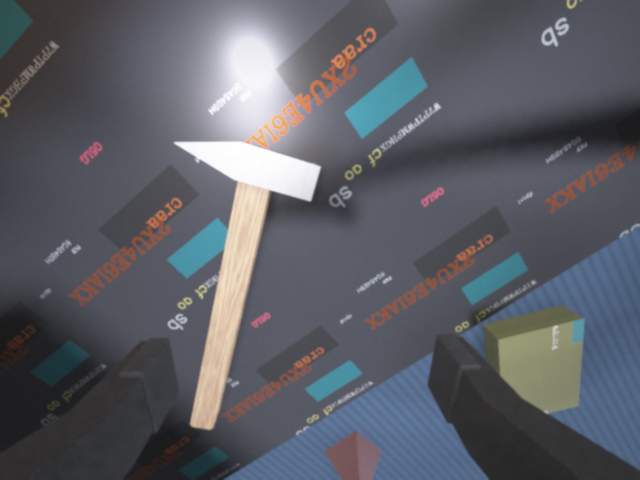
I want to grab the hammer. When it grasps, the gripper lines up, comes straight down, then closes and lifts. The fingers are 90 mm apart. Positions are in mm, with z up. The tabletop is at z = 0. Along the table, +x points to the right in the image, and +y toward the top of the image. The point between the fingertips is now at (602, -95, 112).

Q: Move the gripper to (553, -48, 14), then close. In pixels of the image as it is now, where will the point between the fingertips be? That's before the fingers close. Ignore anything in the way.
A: (229, 190)

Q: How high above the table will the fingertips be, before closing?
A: 14 mm

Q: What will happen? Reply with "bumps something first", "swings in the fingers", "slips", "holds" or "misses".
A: bumps something first

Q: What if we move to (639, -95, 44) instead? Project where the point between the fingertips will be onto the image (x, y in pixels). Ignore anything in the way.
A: (367, 275)

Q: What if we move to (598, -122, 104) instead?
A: (296, 399)

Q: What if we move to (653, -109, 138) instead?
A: (484, 462)

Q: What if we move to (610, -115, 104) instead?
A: (326, 387)

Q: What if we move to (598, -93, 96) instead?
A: (295, 328)

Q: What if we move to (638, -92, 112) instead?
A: (407, 352)

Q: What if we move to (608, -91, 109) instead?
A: (321, 346)
